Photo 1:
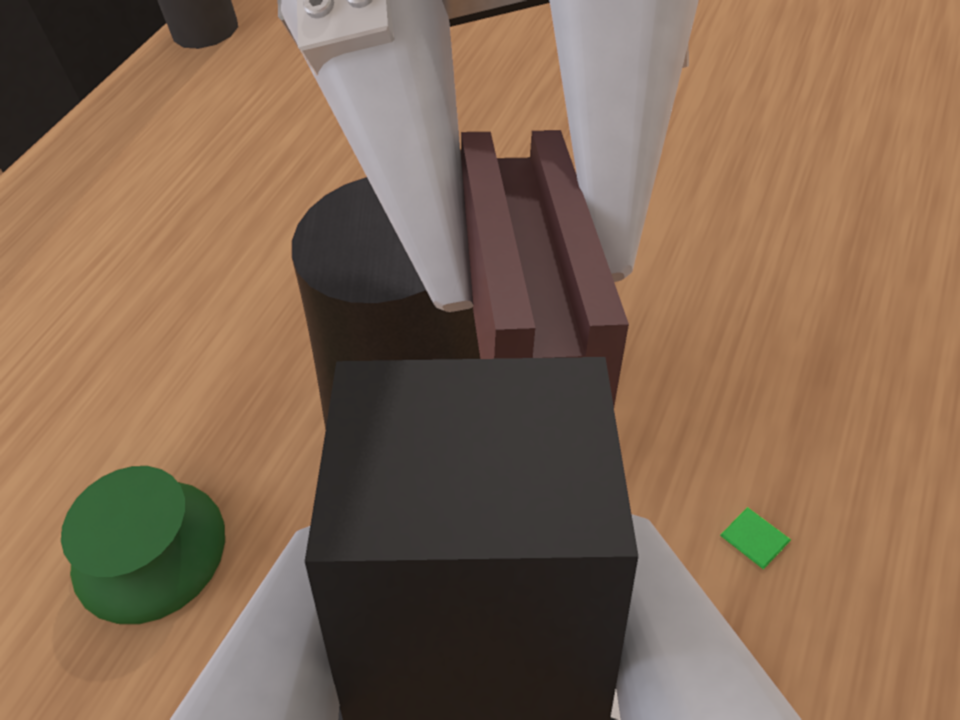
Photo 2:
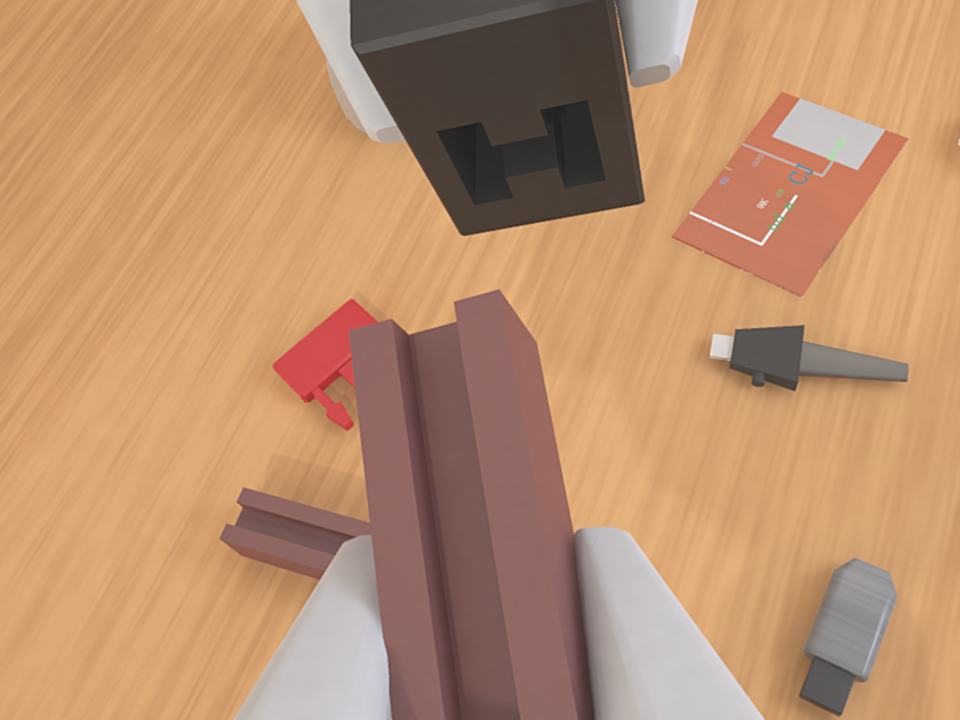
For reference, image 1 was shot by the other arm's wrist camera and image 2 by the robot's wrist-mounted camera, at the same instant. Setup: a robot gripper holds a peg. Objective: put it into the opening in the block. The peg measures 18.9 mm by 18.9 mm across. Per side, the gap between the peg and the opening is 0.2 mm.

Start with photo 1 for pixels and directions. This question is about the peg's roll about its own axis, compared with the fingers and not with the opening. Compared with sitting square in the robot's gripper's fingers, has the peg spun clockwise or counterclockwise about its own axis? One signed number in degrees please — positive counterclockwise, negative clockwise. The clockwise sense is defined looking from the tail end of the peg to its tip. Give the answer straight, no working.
16
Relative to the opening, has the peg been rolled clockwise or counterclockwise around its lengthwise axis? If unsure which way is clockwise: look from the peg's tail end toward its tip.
counterclockwise
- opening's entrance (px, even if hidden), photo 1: (476, 511)
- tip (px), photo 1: (557, 376)
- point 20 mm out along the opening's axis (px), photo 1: (475, 401)
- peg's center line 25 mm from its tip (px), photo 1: (532, 276)
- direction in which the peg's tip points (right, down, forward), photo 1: [0.10, 0.66, -0.75]
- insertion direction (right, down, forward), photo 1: [0.01, 0.67, -0.74]
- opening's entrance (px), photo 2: (525, 157)
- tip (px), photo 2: (448, 337)
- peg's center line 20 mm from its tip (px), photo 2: (472, 490)
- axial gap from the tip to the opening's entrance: 24.2 mm
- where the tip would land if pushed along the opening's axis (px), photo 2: (438, 171)
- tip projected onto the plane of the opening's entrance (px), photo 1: (570, 507)
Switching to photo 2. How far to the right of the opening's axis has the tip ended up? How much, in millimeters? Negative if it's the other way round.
-11.9
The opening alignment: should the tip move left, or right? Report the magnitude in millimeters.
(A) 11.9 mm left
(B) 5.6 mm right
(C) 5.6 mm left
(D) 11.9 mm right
D
